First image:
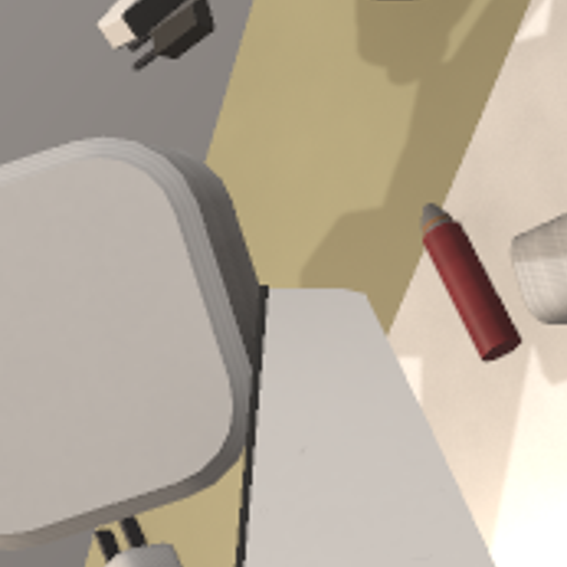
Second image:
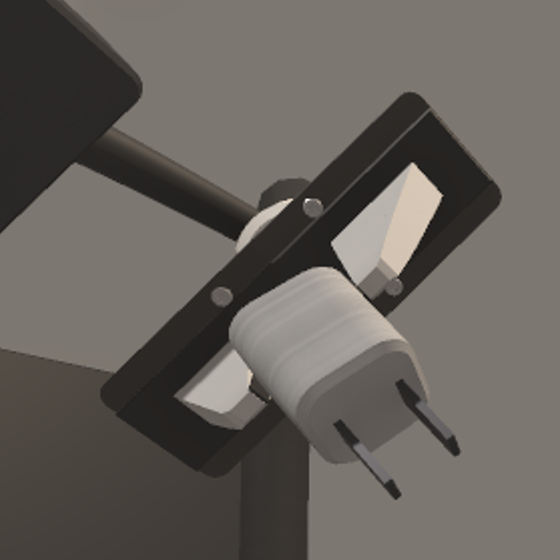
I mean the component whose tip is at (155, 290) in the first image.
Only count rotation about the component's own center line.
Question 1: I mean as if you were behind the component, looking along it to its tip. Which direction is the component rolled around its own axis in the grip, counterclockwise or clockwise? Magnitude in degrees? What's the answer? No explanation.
18 degrees counterclockwise
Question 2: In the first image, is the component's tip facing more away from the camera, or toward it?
away
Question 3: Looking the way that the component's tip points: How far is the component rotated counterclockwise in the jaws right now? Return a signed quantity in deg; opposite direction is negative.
18
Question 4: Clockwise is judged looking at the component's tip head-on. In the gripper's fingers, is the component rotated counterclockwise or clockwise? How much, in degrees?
18 degrees clockwise
